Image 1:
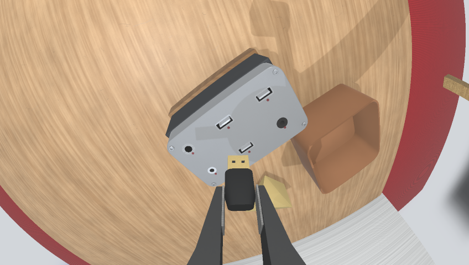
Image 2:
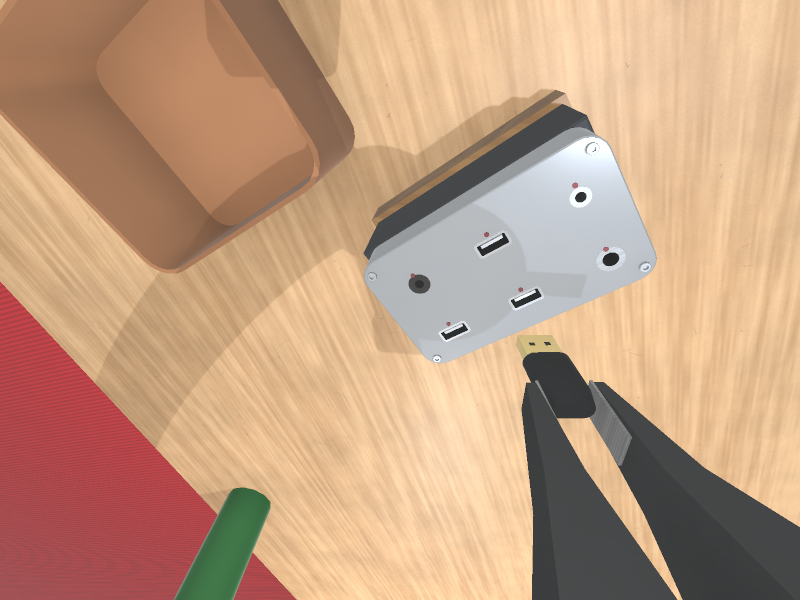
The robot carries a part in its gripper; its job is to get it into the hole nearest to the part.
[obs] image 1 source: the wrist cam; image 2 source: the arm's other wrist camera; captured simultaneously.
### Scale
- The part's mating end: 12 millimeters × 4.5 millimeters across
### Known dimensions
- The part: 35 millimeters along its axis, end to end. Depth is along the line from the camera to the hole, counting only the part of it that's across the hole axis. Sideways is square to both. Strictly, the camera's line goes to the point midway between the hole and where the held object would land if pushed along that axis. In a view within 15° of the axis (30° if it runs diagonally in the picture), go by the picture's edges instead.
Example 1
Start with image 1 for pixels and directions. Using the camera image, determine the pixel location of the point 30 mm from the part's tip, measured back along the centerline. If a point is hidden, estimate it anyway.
(240, 199)

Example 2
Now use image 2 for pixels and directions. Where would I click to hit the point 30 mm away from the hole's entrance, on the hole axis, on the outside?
(537, 340)

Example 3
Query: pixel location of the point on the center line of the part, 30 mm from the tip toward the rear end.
(566, 398)

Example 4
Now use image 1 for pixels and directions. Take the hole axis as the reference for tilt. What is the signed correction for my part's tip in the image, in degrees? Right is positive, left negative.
-9°

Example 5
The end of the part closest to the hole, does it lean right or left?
It leans right.

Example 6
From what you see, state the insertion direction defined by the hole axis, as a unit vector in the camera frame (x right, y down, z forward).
[-0.16, -0.49, 0.86]

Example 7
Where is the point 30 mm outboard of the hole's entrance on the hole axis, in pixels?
(230, 144)

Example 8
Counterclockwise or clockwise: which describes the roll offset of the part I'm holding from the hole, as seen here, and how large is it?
Clockwise, 35°.

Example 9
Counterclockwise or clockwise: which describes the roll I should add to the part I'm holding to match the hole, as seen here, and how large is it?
Counterclockwise, 35°.

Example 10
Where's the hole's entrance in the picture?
(224, 122)

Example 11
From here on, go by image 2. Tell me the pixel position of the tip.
(533, 340)

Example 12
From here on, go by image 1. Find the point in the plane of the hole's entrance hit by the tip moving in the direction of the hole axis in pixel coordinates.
(229, 128)

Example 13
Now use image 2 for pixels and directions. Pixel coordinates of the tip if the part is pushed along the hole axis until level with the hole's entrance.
(519, 287)

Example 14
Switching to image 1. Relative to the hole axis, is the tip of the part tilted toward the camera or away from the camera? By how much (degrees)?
Toward, 3 deg

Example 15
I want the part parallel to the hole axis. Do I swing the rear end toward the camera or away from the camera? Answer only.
Toward

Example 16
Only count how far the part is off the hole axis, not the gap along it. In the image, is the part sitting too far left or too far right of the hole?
Right

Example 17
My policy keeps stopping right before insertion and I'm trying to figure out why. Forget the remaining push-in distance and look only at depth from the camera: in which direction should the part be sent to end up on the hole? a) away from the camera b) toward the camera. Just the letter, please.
b

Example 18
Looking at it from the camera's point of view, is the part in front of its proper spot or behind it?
behind

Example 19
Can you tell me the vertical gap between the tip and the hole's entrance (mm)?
37.0 mm

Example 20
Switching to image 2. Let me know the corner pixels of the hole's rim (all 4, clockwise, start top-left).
(510, 300), (537, 287), (542, 296), (515, 308)

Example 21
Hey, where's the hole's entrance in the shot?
(526, 298)

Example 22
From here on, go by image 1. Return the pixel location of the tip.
(237, 157)
